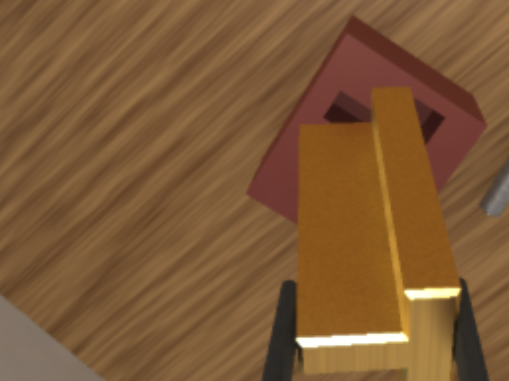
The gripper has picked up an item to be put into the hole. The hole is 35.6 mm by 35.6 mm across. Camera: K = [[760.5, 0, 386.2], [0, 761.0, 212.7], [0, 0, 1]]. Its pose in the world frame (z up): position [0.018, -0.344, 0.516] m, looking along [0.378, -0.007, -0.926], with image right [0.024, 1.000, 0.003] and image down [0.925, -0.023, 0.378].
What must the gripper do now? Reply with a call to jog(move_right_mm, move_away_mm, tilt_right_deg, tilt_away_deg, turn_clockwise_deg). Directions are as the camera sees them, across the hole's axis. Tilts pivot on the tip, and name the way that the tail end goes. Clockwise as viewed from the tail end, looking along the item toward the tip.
jog(6.6, 3.7, -6, -12, 34)
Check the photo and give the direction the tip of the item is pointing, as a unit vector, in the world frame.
[-0.22, -0.08, -0.97]
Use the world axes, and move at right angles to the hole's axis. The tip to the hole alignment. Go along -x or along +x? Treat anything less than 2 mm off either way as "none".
+x
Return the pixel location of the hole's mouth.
[374, 131]
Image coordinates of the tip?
[354, 135]
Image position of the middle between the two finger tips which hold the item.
[374, 301]
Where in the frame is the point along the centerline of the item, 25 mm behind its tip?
[359, 177]
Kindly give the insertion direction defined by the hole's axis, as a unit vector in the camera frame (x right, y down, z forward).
[0.00, -0.38, 0.93]
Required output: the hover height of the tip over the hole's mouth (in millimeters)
20
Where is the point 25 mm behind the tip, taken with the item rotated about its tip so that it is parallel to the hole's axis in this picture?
[351, 160]
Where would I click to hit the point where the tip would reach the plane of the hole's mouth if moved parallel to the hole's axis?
[356, 119]
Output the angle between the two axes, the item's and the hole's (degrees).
14
